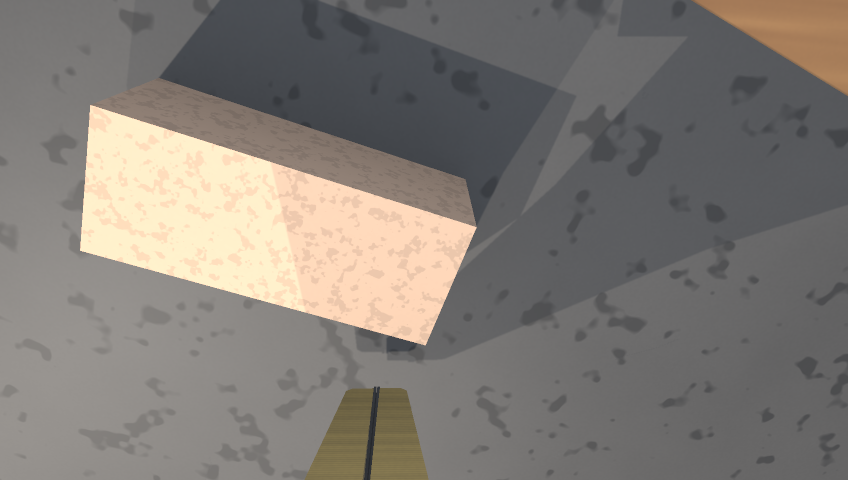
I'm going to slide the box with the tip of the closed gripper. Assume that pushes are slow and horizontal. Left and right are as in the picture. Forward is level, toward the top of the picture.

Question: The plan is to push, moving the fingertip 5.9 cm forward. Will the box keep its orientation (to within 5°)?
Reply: No.
